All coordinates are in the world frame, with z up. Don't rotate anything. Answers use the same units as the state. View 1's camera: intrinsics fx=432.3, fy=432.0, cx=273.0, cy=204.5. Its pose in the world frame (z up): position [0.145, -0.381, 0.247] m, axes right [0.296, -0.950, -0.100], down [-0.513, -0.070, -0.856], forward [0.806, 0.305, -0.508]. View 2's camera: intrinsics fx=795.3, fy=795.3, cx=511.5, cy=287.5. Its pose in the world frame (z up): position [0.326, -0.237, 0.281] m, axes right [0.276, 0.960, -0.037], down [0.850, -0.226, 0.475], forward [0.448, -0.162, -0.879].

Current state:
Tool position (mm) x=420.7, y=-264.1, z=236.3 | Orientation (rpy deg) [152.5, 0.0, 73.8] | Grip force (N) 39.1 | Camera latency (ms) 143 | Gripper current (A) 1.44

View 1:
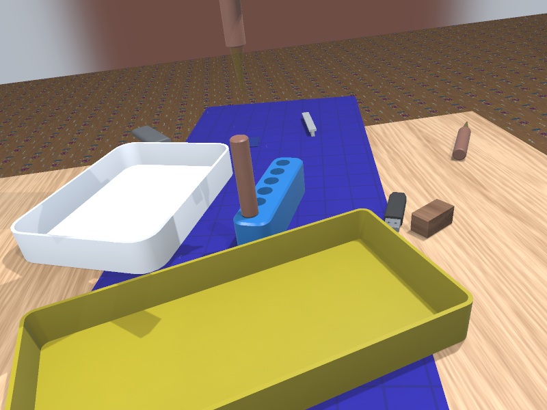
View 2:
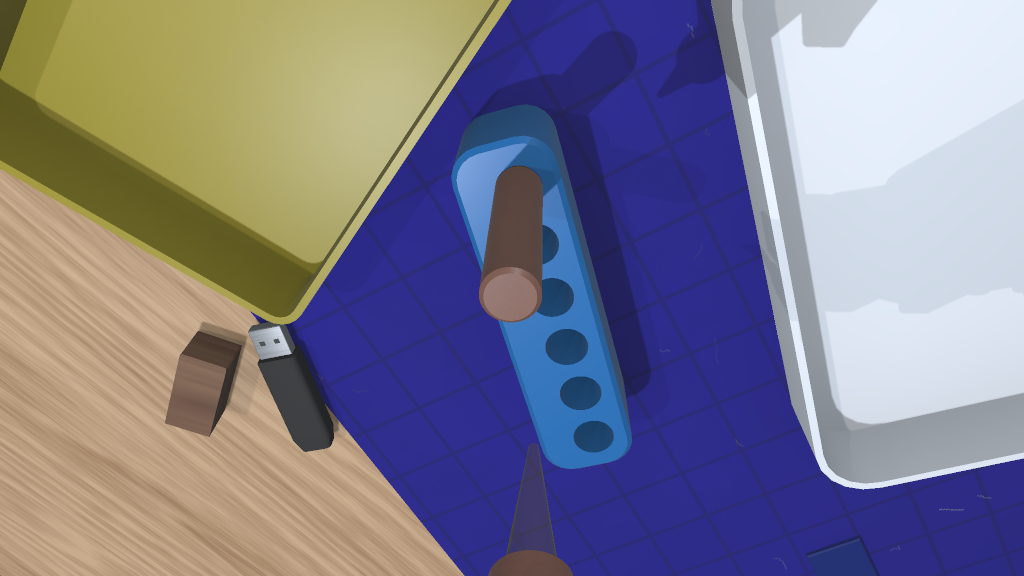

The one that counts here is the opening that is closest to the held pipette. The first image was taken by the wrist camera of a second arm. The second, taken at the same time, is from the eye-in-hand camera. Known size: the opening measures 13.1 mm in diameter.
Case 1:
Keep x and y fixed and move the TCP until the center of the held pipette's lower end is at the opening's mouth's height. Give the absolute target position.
x=420.7, y=-264.1, z=148.5
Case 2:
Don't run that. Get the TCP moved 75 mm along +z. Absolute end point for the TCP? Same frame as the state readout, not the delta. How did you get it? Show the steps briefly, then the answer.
Now at x=420.7, y=-264.1, z=236.3
Move by x=0.0, y=0.0, z=75.0
x: 420.7 + 0.0 = 420.7
y: -264.1 + 0.0 = -264.1
z: 236.3 + 75.0 = 311.3
=> x=420.7, y=-264.1, z=311.3
